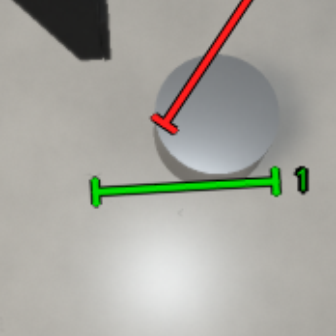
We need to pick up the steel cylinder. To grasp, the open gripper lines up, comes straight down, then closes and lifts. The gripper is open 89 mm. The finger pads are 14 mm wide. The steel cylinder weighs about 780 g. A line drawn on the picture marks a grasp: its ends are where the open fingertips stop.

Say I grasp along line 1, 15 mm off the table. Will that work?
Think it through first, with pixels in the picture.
Open fingertips: (95, 191) and (275, 181)
Way in: clear.
The fingers overlap it by 21 mm from their tips.
They only catch its edge, so the first finger pushes it aside.
Answer: No.
